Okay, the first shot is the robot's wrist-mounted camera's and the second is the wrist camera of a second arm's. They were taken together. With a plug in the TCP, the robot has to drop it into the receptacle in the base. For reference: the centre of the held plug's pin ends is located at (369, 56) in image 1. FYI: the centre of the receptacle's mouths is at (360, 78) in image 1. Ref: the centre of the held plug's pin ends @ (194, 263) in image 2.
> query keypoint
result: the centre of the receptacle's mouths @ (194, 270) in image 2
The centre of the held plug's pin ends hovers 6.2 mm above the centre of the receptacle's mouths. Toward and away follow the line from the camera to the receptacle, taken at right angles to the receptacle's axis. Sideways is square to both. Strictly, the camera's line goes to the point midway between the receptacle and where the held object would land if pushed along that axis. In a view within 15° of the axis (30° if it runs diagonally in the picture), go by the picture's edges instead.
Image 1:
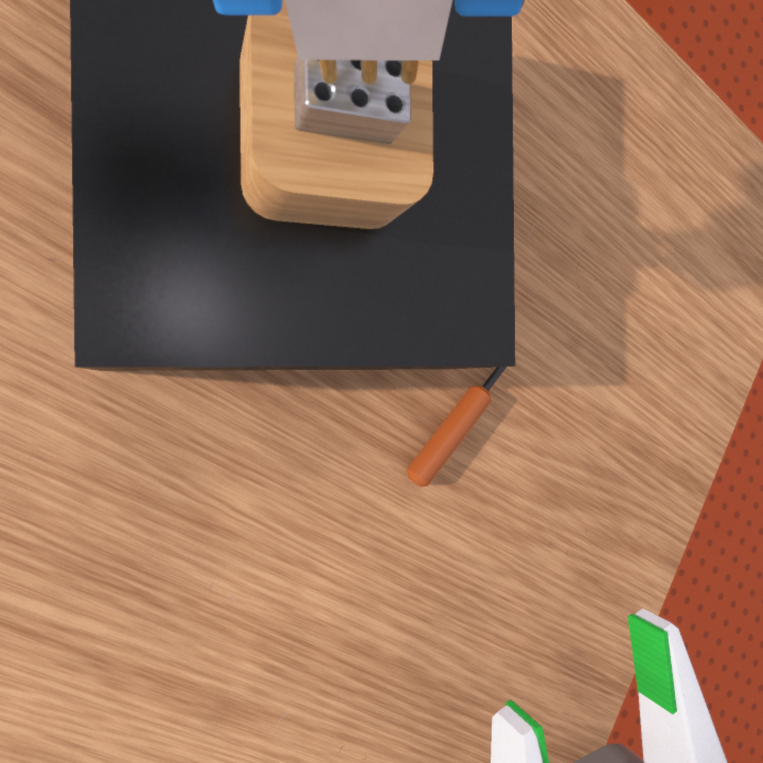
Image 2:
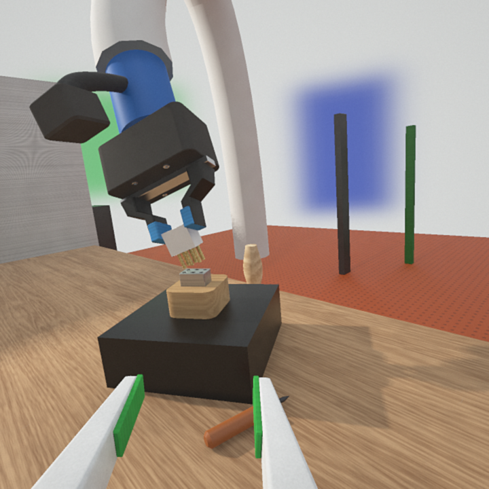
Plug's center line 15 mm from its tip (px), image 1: (368, 8)
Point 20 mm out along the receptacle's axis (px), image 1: (394, 20)
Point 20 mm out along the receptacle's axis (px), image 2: (192, 248)
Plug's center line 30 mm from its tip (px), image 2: (179, 232)
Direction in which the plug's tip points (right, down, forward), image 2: [0.41, 0.91, 0.11]
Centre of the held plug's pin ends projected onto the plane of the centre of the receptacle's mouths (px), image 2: (195, 270)
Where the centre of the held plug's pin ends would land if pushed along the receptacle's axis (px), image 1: (359, 72)
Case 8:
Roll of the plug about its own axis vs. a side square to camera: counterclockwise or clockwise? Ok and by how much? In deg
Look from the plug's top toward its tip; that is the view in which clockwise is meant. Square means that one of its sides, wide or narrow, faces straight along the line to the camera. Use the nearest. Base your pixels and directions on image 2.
Clockwise, 29 degrees
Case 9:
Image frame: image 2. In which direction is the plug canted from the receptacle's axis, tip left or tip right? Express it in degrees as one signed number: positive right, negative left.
+18
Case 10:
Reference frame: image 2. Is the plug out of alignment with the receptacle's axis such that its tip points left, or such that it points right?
Right
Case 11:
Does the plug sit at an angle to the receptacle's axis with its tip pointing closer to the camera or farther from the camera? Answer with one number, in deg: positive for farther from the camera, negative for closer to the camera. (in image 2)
-8
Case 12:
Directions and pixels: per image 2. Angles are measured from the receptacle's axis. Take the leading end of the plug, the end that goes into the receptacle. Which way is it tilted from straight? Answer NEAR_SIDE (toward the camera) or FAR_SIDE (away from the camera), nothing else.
NEAR_SIDE
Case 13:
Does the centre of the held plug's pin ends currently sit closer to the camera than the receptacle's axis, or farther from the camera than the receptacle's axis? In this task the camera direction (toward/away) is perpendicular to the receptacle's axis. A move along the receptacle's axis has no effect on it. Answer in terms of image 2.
Farther
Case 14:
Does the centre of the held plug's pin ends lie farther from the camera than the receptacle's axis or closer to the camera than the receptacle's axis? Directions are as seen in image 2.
Farther
